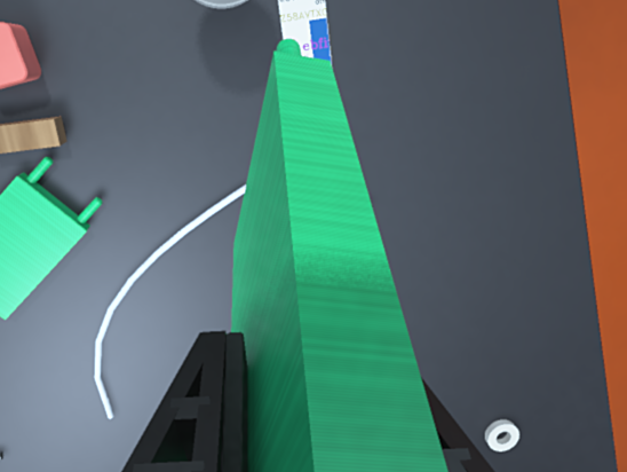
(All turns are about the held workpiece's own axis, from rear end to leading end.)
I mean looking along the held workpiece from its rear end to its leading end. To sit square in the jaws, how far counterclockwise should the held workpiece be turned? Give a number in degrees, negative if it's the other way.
13
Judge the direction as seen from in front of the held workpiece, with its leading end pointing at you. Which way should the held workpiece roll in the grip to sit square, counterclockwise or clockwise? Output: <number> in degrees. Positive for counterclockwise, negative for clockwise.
-13
